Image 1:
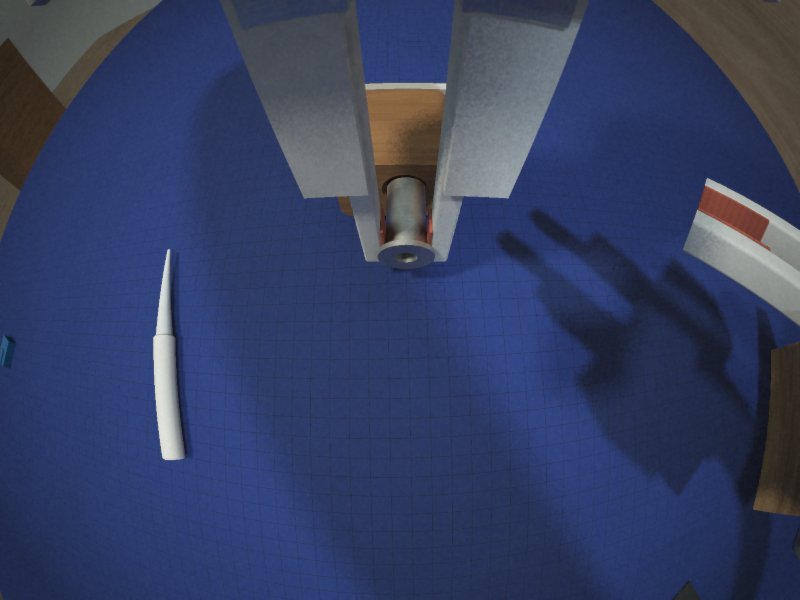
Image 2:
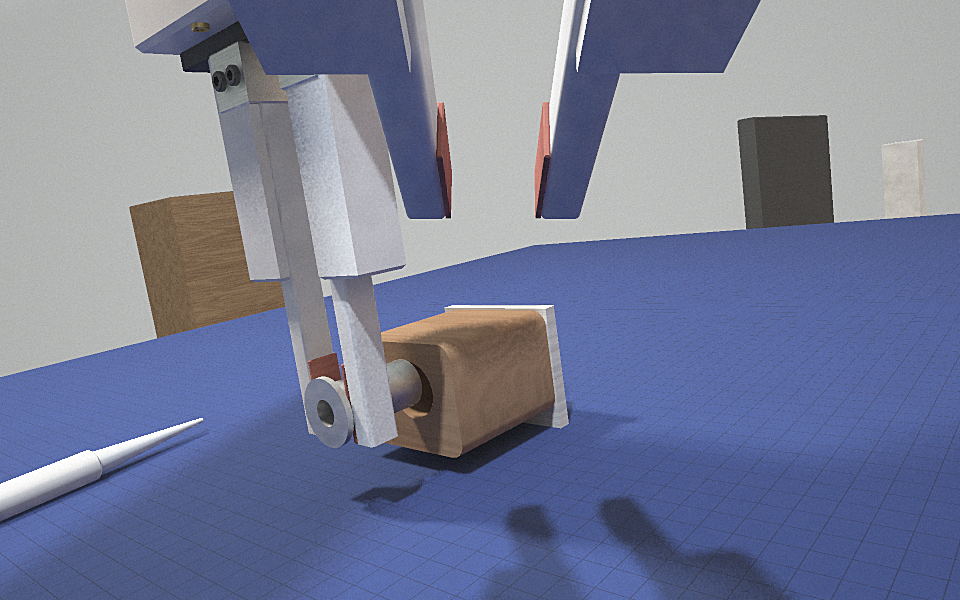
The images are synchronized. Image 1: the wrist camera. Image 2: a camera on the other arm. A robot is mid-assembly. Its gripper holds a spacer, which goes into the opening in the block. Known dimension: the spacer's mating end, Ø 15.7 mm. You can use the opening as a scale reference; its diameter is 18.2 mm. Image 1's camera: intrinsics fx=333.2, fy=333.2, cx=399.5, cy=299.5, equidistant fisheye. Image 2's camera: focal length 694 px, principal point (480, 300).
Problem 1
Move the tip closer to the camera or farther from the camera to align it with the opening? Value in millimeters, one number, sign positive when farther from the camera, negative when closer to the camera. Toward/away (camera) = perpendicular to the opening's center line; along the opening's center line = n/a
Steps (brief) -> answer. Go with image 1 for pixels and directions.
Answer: Image 1: tip at (406, 189), opening at (405, 189)
Image 2: tip at (405, 382), opening at (412, 390)
Let g be the gap along the axis, d the offset away from image 1's camera, and s the offset to the right in image 1
s ≈ 0.5 mm
In image 1 it looks -0.2 mm out along the axis: 0.8 g + 0.6 d = -0.2
In image 2 it looks -3.4 mm across the axis (down is positive): 0.94 d + 0.33 s = -3.4
Solving: g = 2.6 mm, d = -3.8 mm
So: 3.8
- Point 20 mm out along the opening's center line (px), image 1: (405, 229)
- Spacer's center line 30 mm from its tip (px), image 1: (406, 254)
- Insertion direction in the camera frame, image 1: [0.01, -0.95, 0.30]
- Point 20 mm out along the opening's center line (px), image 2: (364, 410)
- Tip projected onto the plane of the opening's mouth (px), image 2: (411, 380)
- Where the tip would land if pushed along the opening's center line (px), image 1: (406, 184)
